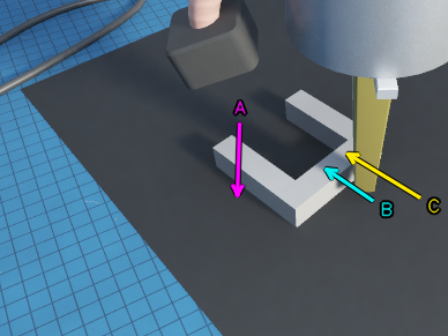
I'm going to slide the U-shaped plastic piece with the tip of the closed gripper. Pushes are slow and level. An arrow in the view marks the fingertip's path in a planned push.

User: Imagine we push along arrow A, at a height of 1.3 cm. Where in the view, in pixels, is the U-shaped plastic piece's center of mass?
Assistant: [306, 158]

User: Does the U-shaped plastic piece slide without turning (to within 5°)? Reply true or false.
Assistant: false
